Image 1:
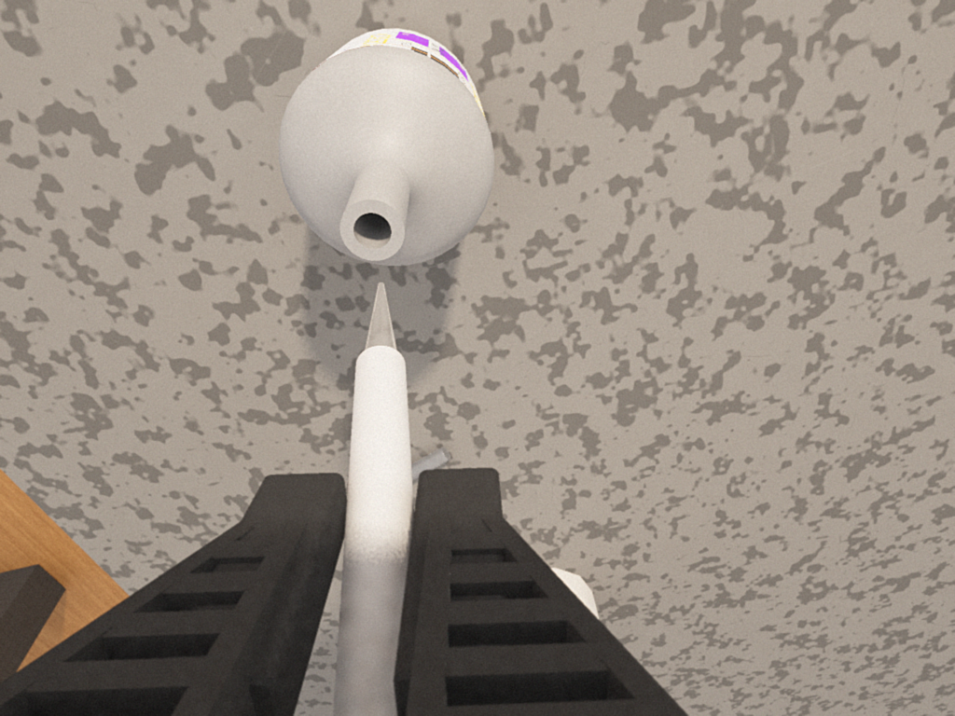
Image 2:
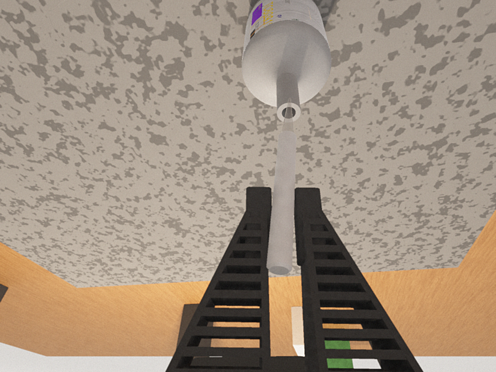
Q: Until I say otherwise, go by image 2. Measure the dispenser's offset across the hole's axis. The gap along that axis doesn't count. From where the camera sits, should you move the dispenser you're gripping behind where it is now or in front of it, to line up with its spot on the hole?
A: Behind
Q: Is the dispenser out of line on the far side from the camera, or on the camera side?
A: On the camera side, 11.8 mm.
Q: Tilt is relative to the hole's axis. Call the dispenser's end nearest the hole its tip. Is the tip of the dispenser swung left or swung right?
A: It's swung right.
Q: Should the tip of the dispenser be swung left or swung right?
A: It should be swung left.
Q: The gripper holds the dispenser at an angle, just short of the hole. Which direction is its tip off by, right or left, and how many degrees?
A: Right, 4 degrees
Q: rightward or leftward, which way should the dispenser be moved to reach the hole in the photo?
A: leftward
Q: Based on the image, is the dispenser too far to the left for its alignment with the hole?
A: No
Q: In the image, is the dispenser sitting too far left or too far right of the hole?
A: Right
